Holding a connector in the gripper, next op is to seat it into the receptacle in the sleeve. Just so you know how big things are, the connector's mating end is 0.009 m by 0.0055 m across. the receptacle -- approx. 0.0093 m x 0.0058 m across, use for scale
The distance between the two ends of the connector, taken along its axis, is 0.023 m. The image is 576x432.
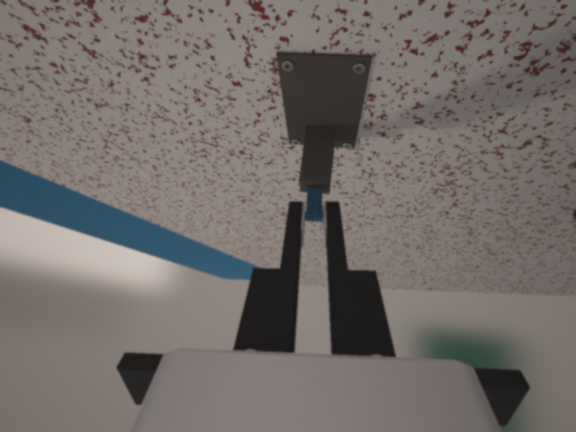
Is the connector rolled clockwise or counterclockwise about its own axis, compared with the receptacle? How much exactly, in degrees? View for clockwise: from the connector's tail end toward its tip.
Hard to tell from this view: probably between 10° clockwise and 22° counterclockwise. I'd look again from closer, or from another side.
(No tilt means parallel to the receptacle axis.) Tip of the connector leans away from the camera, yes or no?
Yes
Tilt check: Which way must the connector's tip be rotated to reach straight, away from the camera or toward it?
The tip must be rotated 22° toward the camera.
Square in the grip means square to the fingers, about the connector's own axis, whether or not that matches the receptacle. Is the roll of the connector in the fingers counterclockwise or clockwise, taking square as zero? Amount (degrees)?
Hard to tell from this view: somewhere between 19° clockwise and 13° counterclockwise. A closer look or another angle would help.
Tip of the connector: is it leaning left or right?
Left.
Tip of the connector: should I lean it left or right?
Right.
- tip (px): (314, 189)
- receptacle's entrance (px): (314, 188)
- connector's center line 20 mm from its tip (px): (314, 213)
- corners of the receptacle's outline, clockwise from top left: (307, 185), (322, 186), (322, 190), (307, 189)
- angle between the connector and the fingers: 16°
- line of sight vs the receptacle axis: 64°
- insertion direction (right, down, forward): [0.14, -0.93, 0.35]
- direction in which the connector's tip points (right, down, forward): [0.07, -0.74, 0.67]
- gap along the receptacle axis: 0.1 cm
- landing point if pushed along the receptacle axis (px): (314, 188)
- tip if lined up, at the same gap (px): (314, 189)
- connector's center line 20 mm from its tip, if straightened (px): (310, 220)
